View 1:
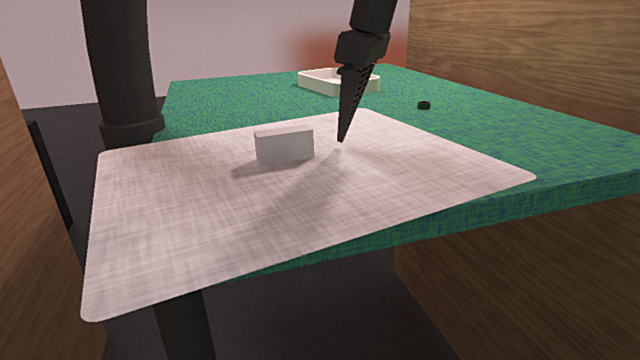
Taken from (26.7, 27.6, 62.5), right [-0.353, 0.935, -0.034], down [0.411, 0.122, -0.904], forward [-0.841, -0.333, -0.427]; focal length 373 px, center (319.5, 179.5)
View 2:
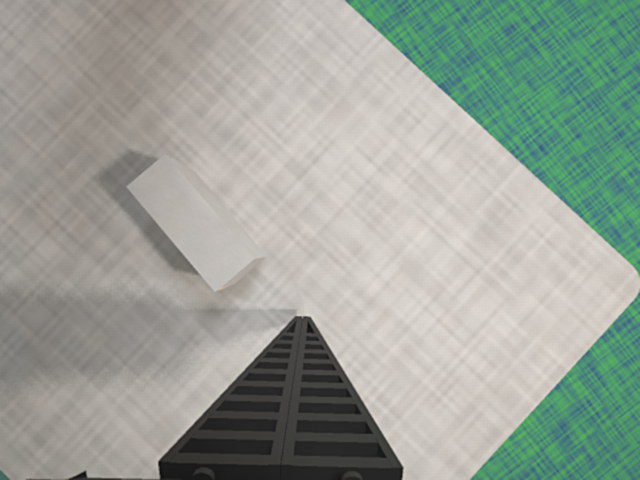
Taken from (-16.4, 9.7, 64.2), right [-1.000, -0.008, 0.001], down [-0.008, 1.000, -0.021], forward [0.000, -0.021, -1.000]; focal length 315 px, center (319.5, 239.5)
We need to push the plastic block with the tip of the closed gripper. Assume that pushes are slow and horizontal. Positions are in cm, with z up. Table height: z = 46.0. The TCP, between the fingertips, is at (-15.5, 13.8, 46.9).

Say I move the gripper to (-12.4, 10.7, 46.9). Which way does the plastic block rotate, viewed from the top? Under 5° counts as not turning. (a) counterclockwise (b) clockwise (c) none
c

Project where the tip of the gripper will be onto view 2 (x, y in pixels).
(247, 264)
